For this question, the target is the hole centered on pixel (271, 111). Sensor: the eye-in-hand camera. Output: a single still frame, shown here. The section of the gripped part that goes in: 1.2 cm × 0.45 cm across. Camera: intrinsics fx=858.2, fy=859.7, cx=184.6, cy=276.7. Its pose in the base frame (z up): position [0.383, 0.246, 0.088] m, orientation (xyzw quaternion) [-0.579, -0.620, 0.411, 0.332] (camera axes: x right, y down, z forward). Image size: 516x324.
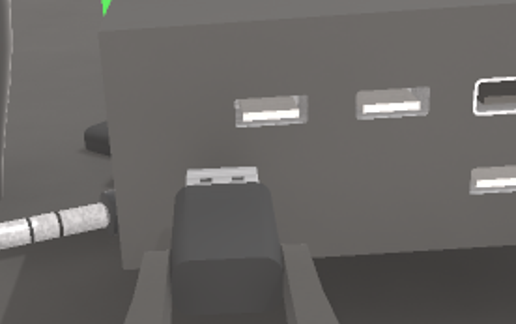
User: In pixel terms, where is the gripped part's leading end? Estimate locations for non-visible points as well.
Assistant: (222, 179)
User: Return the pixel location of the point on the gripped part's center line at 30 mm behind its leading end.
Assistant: (225, 257)
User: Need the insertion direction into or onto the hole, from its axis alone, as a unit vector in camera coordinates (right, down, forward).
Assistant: [-0.01, -0.44, 0.90]
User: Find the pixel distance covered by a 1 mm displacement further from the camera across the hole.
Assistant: 5.7
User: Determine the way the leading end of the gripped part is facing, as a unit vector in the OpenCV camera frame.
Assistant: [0.02, -0.47, 0.88]
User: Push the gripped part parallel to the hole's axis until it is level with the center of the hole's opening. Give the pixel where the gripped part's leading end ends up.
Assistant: (221, 174)
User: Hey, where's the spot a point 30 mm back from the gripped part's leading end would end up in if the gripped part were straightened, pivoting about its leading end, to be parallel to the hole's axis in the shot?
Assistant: (233, 251)
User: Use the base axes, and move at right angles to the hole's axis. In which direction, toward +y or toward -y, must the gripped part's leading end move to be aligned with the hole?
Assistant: +y
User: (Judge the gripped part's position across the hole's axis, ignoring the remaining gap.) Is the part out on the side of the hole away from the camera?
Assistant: Yes
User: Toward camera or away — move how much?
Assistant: 8.7 mm toward the camera.
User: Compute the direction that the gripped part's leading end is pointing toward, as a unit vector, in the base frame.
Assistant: [-1.00, -0.09, 0.03]
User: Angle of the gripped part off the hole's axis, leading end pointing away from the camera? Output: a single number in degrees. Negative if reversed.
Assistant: -1
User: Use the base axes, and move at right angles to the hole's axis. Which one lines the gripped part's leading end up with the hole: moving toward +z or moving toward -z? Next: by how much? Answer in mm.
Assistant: +z, 10.8 mm
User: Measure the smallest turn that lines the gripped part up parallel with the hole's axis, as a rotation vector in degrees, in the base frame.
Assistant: [0, -1, 2]
